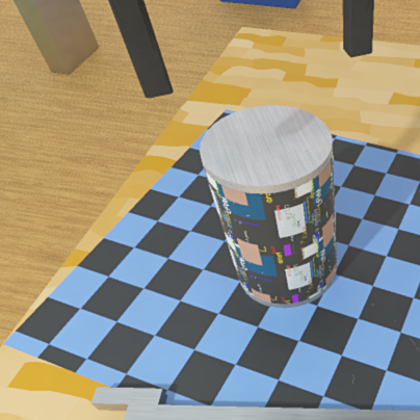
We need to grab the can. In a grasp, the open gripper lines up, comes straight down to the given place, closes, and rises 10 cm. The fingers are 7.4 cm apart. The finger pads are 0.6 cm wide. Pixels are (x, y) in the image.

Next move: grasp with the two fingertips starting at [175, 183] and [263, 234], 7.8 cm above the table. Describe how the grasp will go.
A finger hits the can on the way in.
